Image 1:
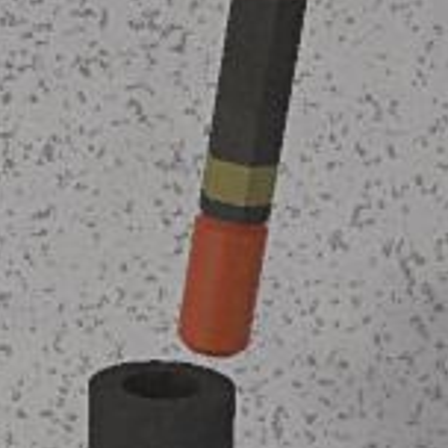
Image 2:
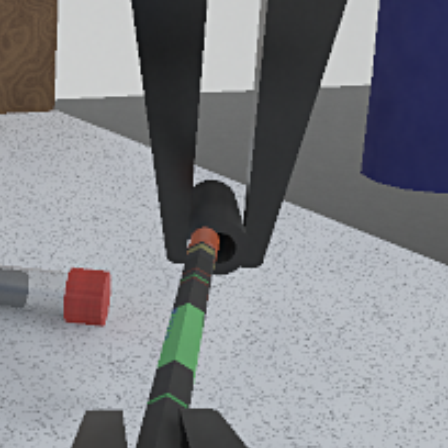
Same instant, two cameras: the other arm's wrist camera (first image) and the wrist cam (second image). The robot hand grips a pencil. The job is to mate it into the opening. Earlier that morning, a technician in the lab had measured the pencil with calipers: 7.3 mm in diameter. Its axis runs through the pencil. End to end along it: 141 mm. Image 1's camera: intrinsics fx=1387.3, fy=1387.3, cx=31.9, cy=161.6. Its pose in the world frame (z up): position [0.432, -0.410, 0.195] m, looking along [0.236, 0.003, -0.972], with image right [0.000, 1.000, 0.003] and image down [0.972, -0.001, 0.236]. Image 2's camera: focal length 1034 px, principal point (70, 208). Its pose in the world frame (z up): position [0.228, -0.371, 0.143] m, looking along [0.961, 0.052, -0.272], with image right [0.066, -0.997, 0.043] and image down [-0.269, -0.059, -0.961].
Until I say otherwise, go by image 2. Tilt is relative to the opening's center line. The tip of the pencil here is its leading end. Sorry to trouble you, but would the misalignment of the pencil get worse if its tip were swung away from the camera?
Yes

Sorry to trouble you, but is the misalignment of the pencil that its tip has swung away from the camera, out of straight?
Yes

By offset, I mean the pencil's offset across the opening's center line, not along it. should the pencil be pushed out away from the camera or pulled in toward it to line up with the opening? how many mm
pushed out away from the camera, 4.9 mm

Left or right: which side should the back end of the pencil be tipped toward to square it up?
Right

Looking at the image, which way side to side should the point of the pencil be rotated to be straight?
Left

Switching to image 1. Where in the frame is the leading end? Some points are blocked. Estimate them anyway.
(211, 347)

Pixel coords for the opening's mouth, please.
(161, 384)

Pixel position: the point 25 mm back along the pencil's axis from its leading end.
(251, 105)

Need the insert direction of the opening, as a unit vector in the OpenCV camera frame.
[0.00, 0.98, 0.20]

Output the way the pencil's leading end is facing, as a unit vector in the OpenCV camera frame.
[-0.12, 0.96, 0.26]

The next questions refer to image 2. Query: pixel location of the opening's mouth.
(219, 248)

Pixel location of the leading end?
(205, 240)

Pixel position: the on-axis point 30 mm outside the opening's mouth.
(228, 292)

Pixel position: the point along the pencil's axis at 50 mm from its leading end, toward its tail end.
(191, 303)

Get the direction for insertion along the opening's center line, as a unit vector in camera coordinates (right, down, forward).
[0.07, -0.31, 0.95]

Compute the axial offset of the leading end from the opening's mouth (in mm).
5.4 mm

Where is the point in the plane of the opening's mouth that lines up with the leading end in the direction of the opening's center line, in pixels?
(203, 233)

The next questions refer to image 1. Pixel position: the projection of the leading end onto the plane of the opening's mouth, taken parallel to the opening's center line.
(210, 398)

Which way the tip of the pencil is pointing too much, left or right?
It points too much to the left.

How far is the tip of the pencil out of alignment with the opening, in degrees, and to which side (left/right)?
7 degrees, left

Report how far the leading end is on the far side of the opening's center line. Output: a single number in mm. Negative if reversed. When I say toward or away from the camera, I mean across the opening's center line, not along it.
-3.3

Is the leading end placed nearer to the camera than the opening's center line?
yes
